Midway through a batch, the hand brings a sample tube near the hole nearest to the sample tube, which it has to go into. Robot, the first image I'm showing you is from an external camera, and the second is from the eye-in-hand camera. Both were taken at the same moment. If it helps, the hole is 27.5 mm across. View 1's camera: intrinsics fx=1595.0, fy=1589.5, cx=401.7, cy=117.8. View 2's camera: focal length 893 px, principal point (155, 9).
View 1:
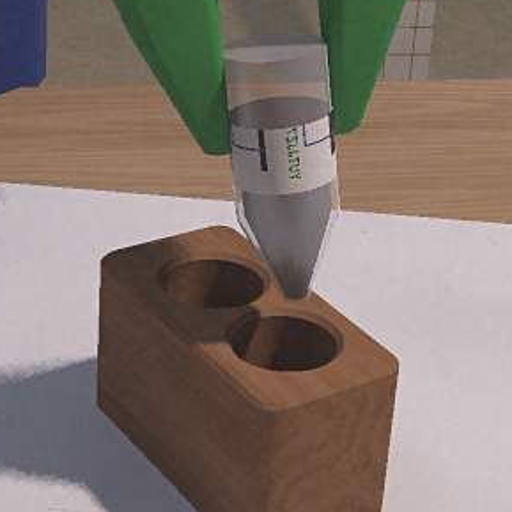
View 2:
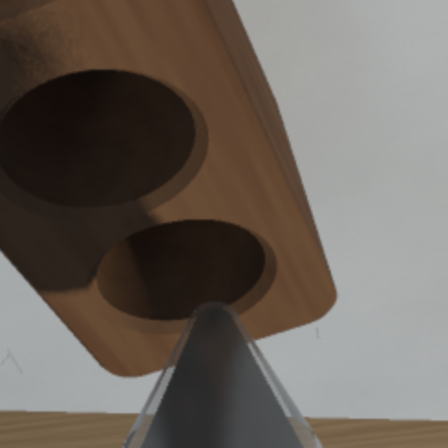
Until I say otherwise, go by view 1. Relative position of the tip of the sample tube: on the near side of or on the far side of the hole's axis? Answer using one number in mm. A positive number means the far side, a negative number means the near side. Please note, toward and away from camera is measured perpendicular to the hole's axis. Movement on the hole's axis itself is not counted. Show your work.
View 1: tip at (296, 297), hole at (284, 338)
View 2: tip at (214, 316), hole at (182, 280)
Let g be the gap along the axis, d the offset away from view 1's camera, and s the offset to the right in view 1
s ≈ 2.1 mm
In view 1 it looks 10.6 mm out along the axis: 0.85 g + 0.53 d = 10.6
In view 2 it looks 5.8 mm out along the axis: 0.83 g - 0.52 d + 0.21 s = 5.8
Solving: g = 9.5 mm, d = 4.8 mm
=> 4.8

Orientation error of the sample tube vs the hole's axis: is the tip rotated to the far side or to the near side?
near side

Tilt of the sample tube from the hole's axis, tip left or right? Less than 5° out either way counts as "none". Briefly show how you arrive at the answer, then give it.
Tip at (296, 297)
50 mm back along its center line: (279, 113)
If it were straight, that would be at (312, 120)
The difference has a component of 33.7 px left
At about 4.1 px/mm, that's 33.7 / 4.1 = 8.2 mm
Its back end leans asin(8.2 / 50) = 9° that way, so its tip points right
=> right

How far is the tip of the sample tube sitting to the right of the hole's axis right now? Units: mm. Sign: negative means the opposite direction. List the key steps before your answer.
Tip at (296, 297), hole at (284, 338)
Gap along the axis ≈ 9.5 mm
Pushed straight in, it lands at (293, 329)
Its miss has a component of 8.0 px right
Scale that way ≈ 3.9 px/mm
Offset = 8.0 / 3.9 = 2.1 mm
=> 2.1
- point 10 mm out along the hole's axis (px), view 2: (192, 337)
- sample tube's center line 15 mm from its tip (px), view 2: (218, 406)
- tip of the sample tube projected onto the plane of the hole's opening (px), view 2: (204, 263)

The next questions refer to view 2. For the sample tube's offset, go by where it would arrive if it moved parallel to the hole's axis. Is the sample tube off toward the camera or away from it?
toward

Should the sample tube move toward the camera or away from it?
away

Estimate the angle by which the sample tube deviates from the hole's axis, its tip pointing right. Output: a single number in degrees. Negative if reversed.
6

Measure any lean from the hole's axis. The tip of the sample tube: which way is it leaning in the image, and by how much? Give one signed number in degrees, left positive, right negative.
-6°
